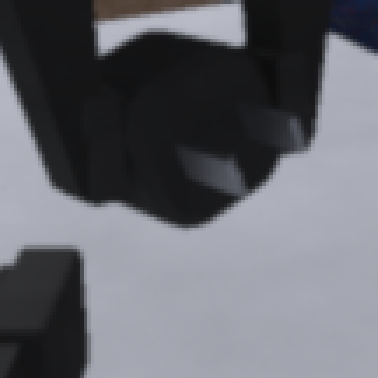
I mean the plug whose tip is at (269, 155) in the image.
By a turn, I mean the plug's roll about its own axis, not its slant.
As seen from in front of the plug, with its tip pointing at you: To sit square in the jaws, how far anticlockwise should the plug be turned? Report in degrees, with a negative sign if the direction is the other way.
-18.1
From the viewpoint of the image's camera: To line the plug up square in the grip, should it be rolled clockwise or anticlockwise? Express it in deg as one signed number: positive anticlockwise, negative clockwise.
-18.1
